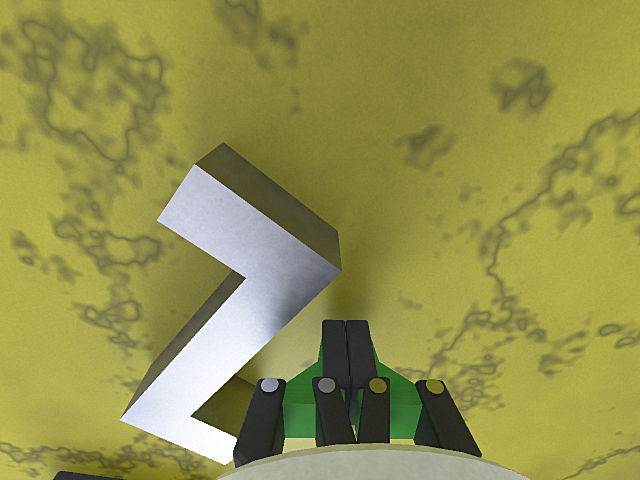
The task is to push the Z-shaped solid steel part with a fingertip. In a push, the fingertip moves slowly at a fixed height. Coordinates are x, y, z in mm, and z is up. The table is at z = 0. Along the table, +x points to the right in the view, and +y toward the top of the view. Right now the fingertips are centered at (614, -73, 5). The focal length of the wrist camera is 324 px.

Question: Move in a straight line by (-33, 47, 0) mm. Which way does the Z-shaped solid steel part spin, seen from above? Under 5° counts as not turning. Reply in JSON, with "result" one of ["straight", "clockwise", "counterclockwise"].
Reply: {"result": "counterclockwise"}

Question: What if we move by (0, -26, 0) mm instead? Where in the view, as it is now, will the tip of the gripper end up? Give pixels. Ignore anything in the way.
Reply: (341, 387)

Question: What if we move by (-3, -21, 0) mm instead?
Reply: (334, 379)
